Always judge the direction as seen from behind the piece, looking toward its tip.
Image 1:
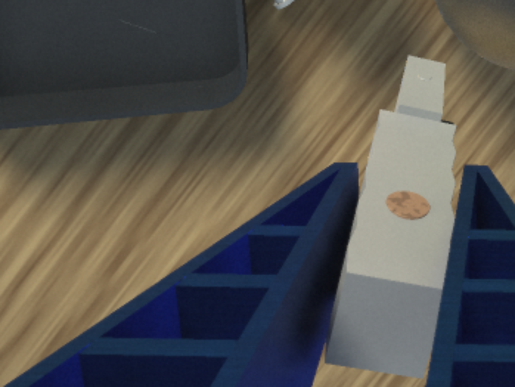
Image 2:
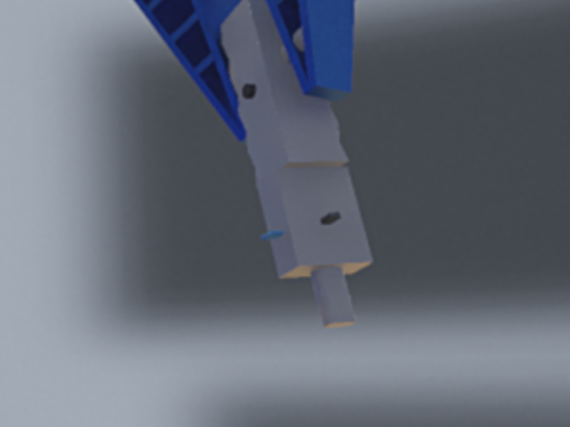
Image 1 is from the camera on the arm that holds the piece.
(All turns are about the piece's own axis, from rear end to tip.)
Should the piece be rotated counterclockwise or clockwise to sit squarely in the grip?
Counterclockwise
